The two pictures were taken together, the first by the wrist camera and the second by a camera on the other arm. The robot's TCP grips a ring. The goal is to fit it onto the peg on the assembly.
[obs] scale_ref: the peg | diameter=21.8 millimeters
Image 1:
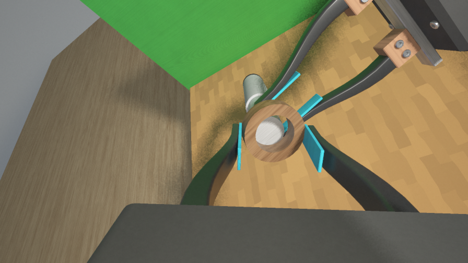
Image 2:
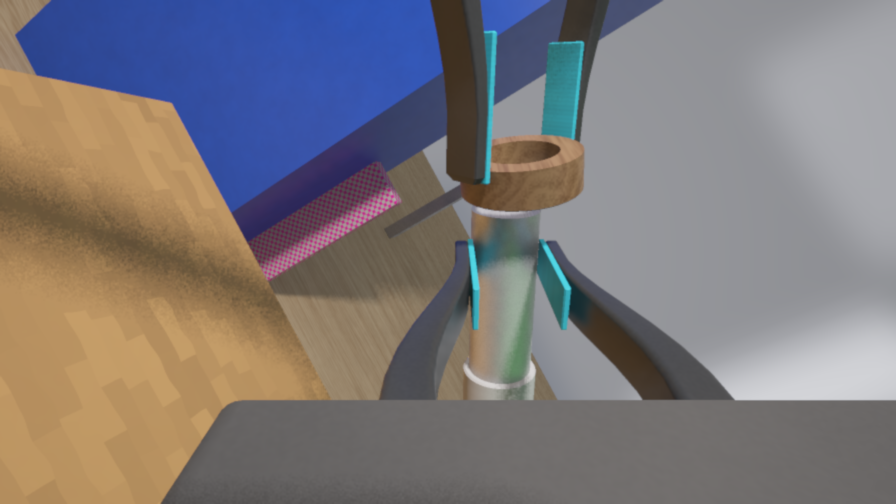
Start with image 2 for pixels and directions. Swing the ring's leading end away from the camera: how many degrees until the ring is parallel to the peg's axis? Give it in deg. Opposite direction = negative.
-7

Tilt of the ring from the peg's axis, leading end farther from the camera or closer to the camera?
farther

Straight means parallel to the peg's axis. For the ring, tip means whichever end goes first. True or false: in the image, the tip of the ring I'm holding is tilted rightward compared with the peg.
True

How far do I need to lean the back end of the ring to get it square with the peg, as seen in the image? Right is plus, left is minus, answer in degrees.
5°

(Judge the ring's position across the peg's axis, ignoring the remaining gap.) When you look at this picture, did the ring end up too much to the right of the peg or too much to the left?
right

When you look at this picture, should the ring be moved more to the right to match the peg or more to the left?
left

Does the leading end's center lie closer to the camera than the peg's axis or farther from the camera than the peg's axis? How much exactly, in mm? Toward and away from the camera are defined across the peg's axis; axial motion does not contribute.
4 mm closer

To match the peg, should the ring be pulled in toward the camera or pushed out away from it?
Pushed out
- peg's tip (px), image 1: [267, 132]
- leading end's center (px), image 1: [269, 127]
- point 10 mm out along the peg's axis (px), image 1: [269, 137]
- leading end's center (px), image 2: [521, 188]
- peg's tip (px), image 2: [505, 208]
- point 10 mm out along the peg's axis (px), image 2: [507, 177]
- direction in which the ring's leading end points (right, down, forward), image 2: [0.11, 0.89, 0.45]
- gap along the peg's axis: 8 mm
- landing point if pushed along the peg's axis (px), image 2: [520, 212]
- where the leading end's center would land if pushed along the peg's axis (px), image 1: [268, 123]

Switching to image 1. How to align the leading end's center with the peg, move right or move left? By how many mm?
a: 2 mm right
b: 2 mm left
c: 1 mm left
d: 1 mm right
b

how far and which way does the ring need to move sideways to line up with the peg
2 mm left
